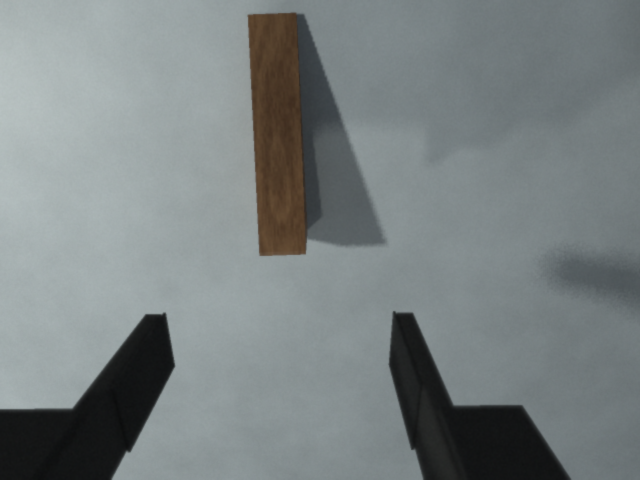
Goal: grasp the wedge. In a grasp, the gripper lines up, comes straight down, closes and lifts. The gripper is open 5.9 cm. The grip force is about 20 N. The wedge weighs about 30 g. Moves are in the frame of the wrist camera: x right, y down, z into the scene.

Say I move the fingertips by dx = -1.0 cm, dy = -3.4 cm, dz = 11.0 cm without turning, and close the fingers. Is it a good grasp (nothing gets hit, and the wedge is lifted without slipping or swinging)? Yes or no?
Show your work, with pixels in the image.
Open fingertips: [229, 226] and [335, 225]
Their height above the table: 0.8 cm
Way in: clear.
The fingers overlap it by 2.8 cm from their tips.
Width at the pads: 2.2 cm
Once gripped, the pads press on it head-on.
Weight: about 30 g
Center of mass: [281, 166], 3.5 cm horizontally from the middle of where it's gripped
The pads can hold that.
Answer: Yes

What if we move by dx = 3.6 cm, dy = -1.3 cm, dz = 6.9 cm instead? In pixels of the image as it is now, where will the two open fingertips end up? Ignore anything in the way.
[311, 270] and [442, 269]

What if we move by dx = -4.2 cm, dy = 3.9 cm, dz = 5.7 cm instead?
[124, 395] and [264, 394]

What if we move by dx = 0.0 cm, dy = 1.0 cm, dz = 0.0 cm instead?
[169, 378] and [389, 377]

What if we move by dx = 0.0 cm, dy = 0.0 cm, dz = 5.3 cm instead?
[222, 305] and [366, 304]
